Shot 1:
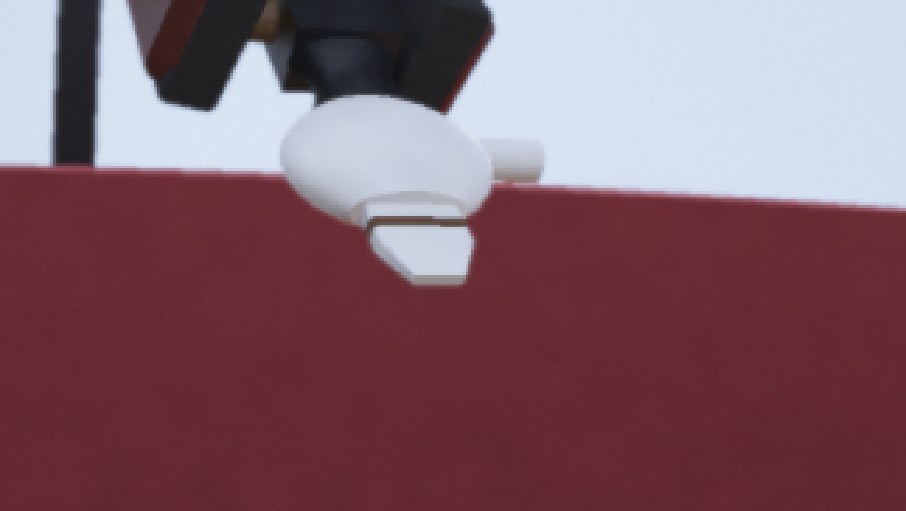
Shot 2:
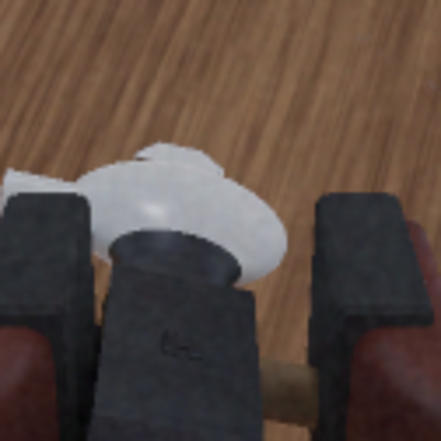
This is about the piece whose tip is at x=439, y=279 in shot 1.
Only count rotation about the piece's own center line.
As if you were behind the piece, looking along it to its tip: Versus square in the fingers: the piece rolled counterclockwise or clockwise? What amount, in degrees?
Clockwise, 13°
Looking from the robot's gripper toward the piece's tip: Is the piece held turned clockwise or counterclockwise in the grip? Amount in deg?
Clockwise, 13°
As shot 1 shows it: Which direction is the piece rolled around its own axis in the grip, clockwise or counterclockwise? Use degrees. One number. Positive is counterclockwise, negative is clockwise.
+13
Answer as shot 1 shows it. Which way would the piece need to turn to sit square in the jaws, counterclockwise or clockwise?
Clockwise
